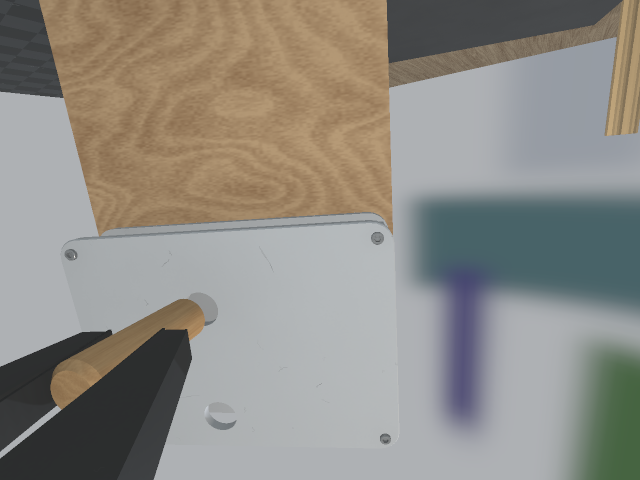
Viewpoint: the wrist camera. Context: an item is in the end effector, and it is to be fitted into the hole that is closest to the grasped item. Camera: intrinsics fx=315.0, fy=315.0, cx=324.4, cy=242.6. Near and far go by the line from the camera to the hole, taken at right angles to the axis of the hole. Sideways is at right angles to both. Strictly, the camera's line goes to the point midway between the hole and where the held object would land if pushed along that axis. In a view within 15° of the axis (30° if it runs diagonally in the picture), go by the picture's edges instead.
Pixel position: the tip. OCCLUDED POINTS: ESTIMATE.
[188, 316]
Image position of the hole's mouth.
[200, 309]
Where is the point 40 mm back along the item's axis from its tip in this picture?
[75, 390]
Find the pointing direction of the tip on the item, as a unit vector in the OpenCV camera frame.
[0.15, -0.15, 0.98]
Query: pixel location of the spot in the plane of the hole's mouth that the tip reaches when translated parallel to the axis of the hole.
[205, 300]
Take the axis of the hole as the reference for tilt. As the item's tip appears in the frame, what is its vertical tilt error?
Tip tilted down
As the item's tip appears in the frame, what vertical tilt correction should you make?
Tip tilted up
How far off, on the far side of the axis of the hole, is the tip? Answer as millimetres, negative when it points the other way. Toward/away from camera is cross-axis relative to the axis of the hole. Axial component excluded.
-4
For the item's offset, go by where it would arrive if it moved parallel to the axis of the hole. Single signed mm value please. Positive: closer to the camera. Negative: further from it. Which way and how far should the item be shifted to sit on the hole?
-4
